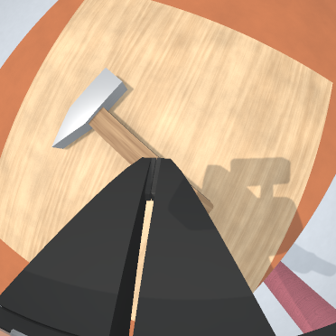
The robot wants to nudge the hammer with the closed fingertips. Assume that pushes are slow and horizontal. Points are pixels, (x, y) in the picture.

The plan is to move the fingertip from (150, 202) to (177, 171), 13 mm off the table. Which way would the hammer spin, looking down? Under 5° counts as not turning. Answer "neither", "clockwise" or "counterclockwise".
counterclockwise
